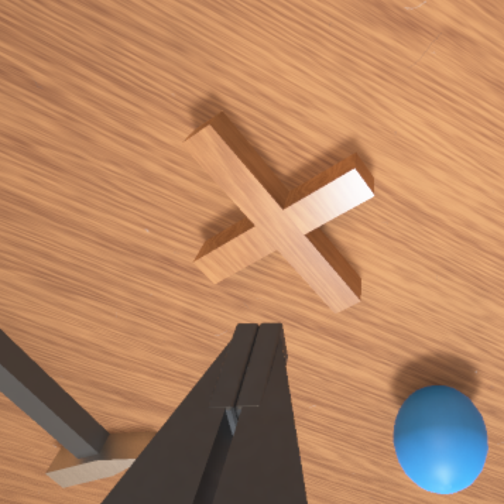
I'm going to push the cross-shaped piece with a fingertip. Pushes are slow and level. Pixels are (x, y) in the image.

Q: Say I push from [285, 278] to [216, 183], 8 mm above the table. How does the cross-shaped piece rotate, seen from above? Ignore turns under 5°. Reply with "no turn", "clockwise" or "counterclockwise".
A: clockwise
